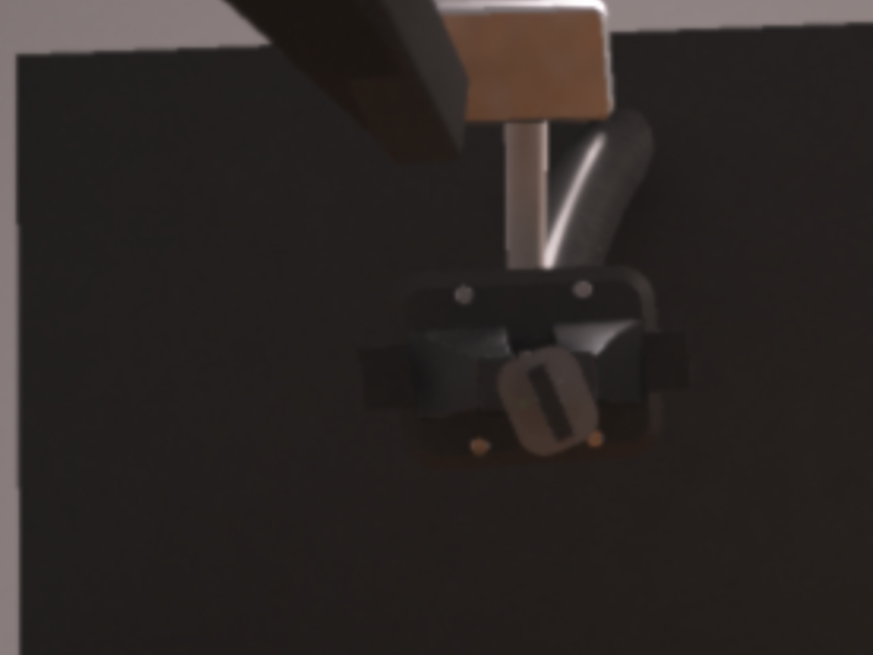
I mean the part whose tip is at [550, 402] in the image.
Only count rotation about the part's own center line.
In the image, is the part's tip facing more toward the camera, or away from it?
toward
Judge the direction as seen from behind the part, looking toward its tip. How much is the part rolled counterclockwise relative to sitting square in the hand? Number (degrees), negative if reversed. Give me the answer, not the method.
-18.1
